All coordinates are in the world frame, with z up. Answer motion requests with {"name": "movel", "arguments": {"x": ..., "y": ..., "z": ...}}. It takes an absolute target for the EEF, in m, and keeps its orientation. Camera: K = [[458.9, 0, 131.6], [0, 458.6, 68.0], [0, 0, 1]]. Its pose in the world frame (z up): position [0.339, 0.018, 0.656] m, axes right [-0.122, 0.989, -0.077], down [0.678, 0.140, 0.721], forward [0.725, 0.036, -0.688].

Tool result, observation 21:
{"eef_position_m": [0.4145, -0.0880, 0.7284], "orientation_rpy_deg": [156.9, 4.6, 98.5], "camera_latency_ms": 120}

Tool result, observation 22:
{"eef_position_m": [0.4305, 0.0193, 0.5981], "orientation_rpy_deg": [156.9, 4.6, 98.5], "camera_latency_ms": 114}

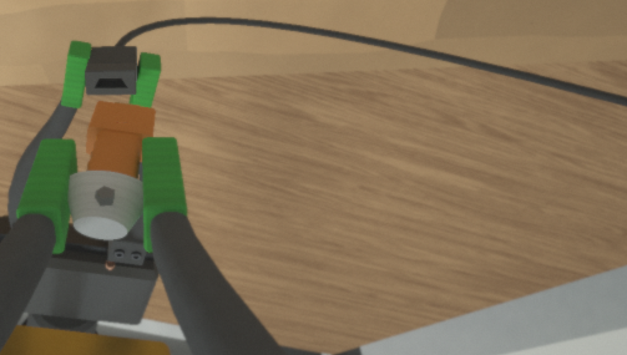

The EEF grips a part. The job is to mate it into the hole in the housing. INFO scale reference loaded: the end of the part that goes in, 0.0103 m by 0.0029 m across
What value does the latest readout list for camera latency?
114 ms
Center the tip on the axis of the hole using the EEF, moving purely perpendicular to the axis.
{"name": "movel", "arguments": {"x": 0.4365, "y": 0.0136, "z": 0.6007}}
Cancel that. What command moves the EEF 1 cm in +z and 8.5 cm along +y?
{"name": "movel", "arguments": {"x": 0.4305, "y": 0.1043, "z": 0.6081}}
